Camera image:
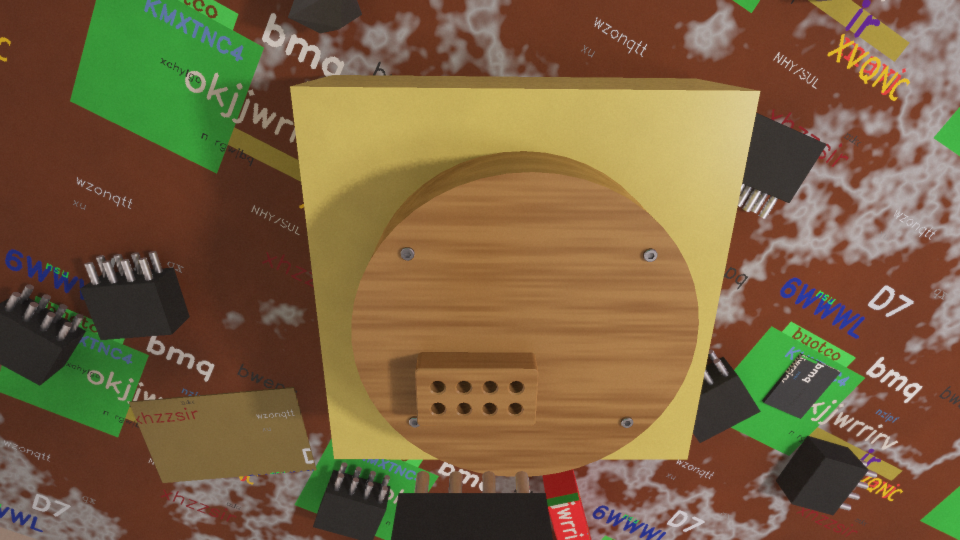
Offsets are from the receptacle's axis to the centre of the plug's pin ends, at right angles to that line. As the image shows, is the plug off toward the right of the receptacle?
No
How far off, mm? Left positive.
1.2 mm
